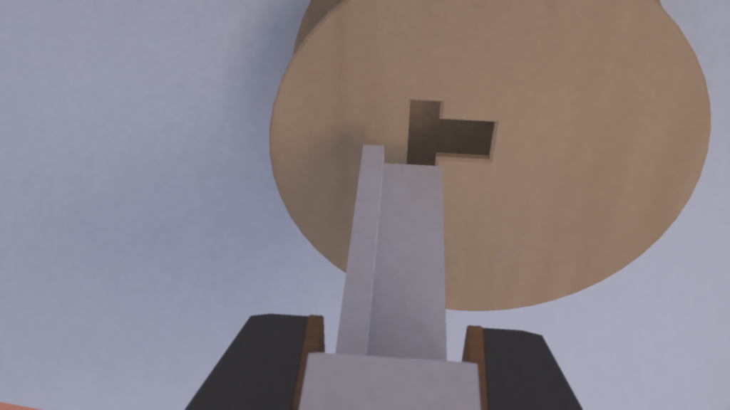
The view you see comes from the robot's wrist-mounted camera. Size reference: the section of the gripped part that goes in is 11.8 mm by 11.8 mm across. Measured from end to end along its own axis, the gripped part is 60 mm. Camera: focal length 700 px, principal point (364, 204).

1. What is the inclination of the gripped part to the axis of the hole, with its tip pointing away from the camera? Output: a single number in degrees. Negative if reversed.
+1
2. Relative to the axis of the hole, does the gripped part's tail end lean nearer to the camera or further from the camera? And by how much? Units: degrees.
1° nearer
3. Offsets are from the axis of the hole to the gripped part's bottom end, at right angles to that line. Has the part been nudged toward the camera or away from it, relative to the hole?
Away from it
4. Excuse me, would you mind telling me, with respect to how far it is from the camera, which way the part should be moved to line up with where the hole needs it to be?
Nearer the camera
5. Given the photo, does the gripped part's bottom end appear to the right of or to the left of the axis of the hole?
Left
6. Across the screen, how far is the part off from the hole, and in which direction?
7.5 mm to the left
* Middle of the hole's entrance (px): (450, 140)
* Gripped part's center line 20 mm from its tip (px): (396, 268)
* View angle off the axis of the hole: 33°
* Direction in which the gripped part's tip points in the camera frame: [0.07, -0.61, 0.79]
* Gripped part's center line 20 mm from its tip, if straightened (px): (395, 270)
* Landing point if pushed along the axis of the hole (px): (403, 148)
